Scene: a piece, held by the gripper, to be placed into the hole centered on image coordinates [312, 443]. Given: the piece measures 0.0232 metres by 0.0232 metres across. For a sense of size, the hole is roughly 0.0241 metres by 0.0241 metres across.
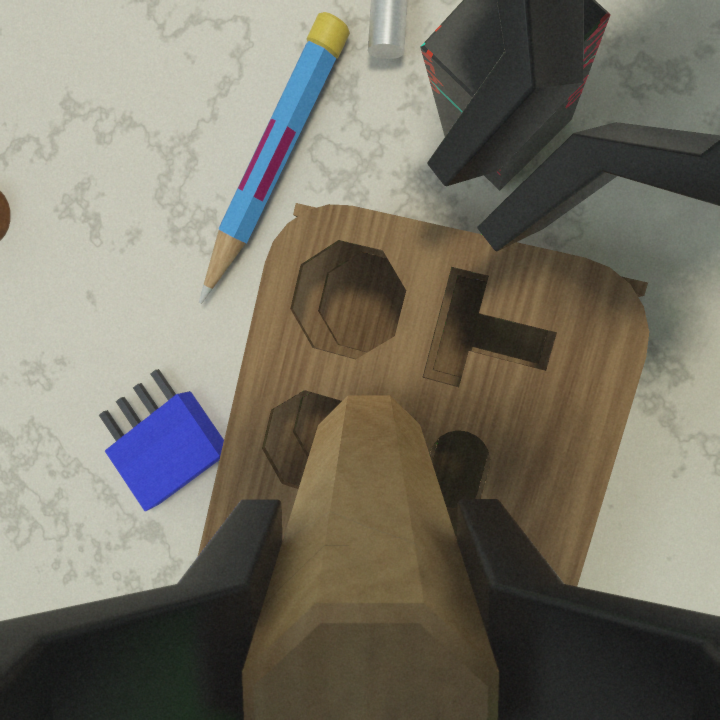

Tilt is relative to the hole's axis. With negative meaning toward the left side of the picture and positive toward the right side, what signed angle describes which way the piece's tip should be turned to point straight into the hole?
+11°

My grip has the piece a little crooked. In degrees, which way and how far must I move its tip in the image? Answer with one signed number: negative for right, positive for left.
-11°

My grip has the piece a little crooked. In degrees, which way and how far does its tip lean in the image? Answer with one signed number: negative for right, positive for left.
11°

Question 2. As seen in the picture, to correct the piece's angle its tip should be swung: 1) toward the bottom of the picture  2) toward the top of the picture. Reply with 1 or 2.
1

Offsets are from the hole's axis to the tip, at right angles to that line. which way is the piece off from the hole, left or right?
right

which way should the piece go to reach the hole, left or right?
left

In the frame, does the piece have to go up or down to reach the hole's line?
It has to go down in the frame.
